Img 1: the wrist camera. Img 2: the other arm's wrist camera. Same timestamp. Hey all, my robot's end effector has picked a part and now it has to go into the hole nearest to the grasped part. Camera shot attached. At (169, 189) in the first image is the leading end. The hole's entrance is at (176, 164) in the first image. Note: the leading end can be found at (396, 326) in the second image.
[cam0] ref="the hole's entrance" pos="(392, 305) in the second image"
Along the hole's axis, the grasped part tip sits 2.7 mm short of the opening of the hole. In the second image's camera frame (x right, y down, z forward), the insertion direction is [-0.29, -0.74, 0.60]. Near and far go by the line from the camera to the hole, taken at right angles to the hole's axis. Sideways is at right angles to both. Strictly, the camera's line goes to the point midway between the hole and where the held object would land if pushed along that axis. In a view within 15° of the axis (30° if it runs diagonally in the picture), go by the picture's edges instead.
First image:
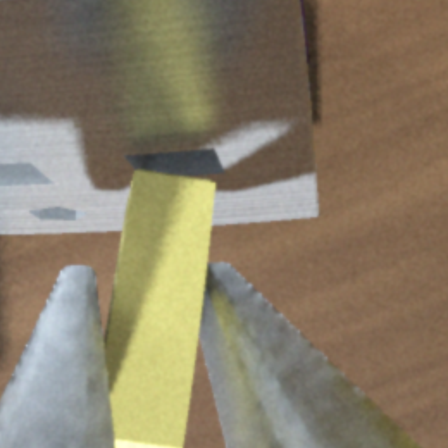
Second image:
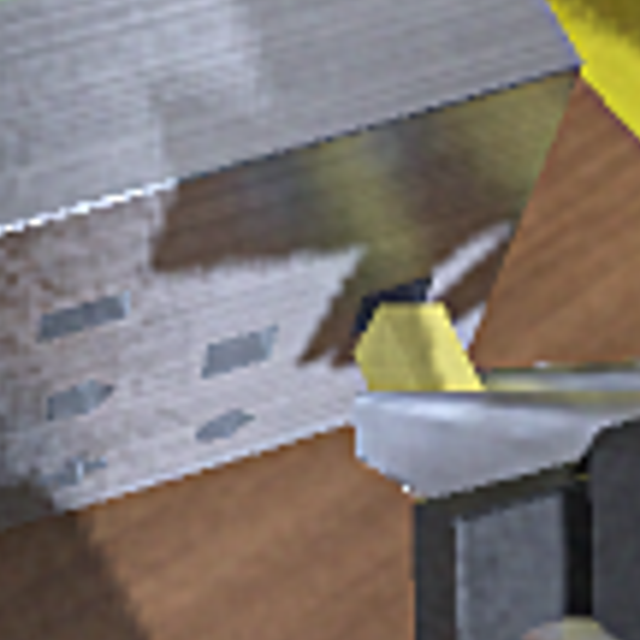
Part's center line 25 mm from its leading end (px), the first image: (135, 419)
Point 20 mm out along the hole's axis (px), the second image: (461, 450)
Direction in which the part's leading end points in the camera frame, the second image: [-0.19, -0.62, 0.76]
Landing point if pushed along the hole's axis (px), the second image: (386, 307)
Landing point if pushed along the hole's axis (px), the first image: (169, 165)
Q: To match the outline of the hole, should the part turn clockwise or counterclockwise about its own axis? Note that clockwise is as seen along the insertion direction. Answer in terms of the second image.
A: Counterclockwise
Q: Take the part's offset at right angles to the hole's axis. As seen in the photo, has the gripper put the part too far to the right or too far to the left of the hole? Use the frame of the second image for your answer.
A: It has put it too far to the left.
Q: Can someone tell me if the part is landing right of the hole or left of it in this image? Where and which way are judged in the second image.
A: It's landing left of it.
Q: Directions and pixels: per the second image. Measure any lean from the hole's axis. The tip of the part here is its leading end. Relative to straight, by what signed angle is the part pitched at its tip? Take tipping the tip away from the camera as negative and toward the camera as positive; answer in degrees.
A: -13°
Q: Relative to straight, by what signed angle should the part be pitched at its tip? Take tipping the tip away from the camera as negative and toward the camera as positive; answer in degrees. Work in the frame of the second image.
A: +13°
